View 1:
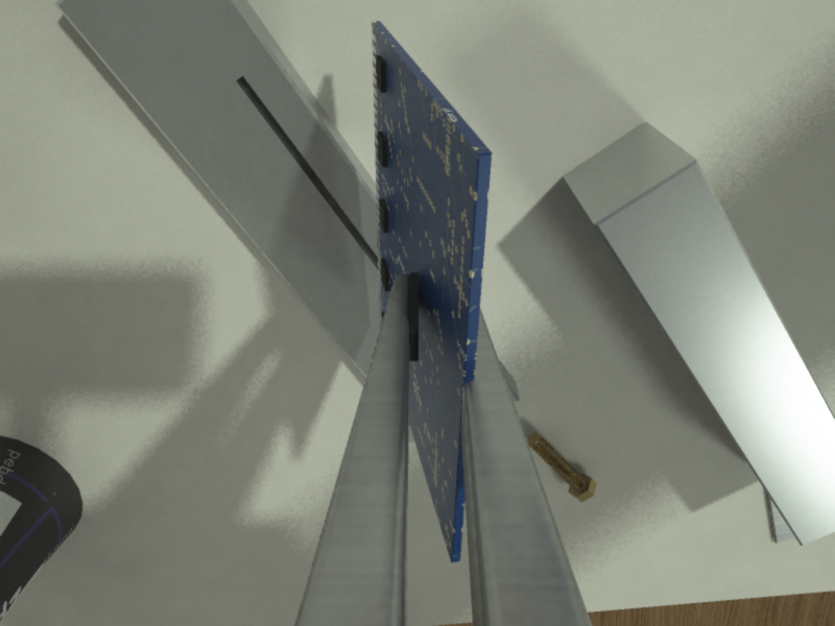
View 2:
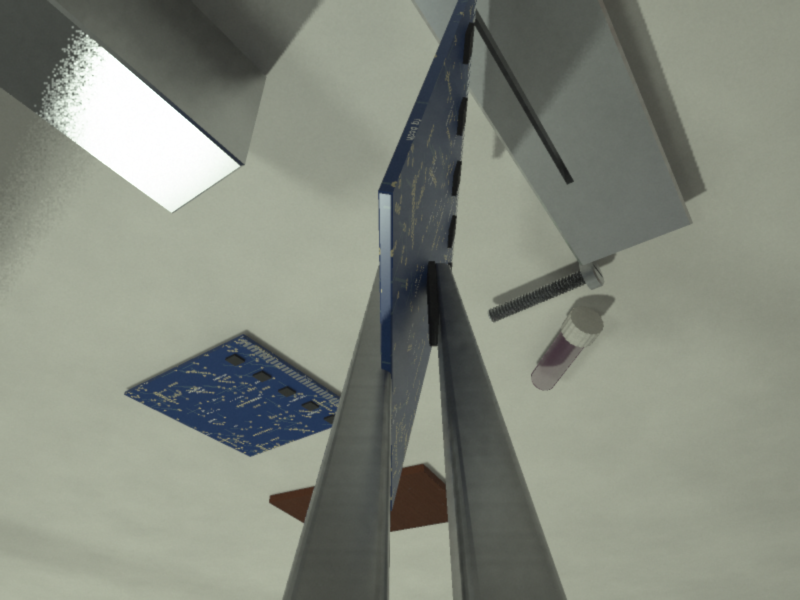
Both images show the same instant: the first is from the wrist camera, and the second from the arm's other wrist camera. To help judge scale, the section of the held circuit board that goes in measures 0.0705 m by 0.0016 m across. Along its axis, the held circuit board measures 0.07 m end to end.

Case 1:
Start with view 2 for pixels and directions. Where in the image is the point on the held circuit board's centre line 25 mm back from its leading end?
(440, 210)
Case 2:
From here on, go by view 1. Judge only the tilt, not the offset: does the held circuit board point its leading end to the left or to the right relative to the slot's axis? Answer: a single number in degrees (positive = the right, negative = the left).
-13.3
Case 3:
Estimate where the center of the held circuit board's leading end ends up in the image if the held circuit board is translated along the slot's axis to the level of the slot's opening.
(382, 176)
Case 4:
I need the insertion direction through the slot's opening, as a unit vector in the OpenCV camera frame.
[0.00, -0.48, 0.88]
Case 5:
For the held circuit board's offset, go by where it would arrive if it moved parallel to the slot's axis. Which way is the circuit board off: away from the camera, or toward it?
toward
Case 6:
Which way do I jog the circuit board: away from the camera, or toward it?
away
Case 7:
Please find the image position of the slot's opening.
(335, 206)
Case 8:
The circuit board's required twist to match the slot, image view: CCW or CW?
CCW
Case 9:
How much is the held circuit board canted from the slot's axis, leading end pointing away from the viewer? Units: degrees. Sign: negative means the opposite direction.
-2.4
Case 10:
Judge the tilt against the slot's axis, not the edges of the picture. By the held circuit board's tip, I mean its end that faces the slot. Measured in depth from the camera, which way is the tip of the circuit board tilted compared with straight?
Toward the camera
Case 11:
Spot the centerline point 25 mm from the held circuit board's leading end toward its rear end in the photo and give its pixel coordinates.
(402, 247)
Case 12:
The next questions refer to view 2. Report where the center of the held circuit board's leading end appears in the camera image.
(460, 142)
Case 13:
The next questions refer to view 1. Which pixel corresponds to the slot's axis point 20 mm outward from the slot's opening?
(325, 238)
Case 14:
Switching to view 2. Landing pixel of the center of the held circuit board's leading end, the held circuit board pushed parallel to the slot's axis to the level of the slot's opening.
(457, 108)
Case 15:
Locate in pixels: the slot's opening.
(511, 79)
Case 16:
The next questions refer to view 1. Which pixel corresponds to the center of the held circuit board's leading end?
(379, 193)
